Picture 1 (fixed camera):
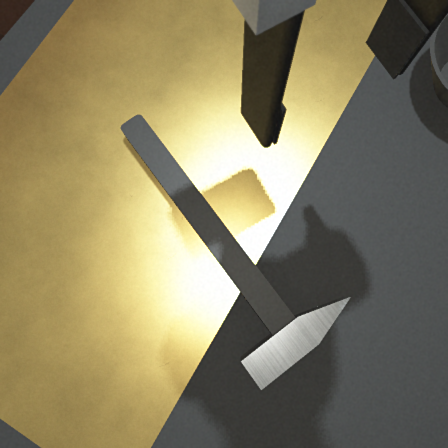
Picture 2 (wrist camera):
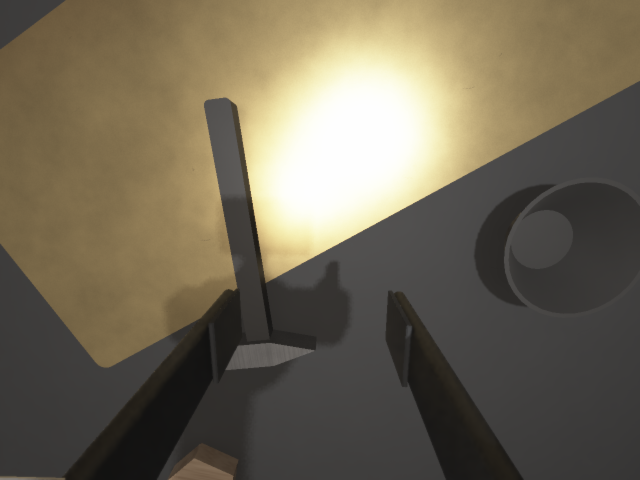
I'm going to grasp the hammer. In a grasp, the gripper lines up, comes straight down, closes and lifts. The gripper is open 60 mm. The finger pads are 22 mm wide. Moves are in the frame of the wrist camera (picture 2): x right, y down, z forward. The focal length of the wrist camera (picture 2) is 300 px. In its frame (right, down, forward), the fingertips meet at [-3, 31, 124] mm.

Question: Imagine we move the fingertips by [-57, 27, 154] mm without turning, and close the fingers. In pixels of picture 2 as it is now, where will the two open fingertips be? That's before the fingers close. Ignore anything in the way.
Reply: [222, 302] and [287, 303]

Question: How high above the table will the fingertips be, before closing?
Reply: 7 mm

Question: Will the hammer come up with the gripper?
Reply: Yes

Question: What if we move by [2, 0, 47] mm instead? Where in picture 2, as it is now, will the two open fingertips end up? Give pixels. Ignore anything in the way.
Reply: [265, 292] and [370, 294]

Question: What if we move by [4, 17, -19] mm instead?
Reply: [238, 373] and [409, 376]

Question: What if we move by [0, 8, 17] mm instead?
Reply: [250, 322] and [378, 324]

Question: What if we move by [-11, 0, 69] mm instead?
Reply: [251, 287] and [344, 288]

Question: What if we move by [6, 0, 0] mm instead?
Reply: [255, 313] and [400, 315]

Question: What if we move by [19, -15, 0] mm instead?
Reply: [286, 277] and [432, 279]

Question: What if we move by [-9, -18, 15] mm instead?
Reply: [230, 266] and [359, 268]
